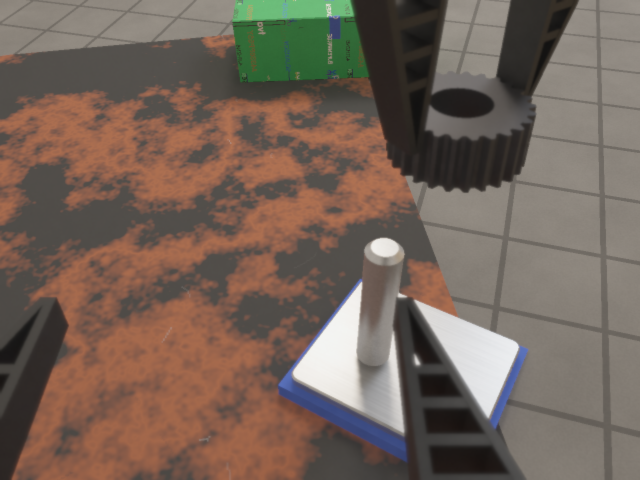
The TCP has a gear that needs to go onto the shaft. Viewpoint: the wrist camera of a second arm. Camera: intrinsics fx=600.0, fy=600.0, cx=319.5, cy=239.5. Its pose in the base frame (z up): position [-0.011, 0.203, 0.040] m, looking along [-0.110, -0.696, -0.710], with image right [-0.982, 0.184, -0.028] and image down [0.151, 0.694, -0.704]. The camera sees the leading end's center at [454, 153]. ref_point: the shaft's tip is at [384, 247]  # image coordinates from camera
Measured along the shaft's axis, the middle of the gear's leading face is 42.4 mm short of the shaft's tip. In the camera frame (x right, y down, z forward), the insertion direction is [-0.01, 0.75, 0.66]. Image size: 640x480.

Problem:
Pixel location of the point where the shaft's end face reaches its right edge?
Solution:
[398, 249]
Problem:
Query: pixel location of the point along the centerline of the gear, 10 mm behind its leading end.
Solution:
[459, 117]
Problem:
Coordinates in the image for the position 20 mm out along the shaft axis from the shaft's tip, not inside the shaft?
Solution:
[390, 195]
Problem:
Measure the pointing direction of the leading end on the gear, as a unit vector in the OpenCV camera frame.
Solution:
[0.02, 0.76, 0.65]
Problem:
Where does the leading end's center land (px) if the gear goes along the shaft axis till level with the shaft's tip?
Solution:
[431, 274]
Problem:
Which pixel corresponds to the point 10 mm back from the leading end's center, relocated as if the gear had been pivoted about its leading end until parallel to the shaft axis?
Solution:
[460, 117]
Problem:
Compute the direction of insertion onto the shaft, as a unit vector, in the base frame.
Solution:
[0.05, 0.06, -1.00]
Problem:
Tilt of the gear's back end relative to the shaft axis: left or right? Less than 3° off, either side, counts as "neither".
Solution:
neither
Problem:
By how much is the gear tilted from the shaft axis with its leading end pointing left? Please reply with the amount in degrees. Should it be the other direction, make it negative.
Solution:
-2
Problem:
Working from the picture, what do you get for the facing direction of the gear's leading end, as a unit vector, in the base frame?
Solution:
[0.02, 0.08, -1.00]
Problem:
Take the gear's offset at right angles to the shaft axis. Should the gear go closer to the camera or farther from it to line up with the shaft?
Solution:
Farther
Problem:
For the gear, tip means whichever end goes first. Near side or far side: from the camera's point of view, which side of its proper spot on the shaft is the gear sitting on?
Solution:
Near side
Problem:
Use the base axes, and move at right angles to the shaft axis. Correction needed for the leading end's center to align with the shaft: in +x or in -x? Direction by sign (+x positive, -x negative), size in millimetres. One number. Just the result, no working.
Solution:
+10.4
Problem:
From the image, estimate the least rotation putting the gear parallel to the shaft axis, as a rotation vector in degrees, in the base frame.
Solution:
[-1, -2, 0]
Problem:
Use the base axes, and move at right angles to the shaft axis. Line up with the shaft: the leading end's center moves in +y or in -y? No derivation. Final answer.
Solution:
-y
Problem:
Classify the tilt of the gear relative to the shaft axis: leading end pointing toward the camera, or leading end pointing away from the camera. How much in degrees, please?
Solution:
0°
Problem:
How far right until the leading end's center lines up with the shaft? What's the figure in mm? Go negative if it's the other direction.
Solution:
-15.0
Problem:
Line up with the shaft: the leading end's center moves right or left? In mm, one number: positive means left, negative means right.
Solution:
+15.0
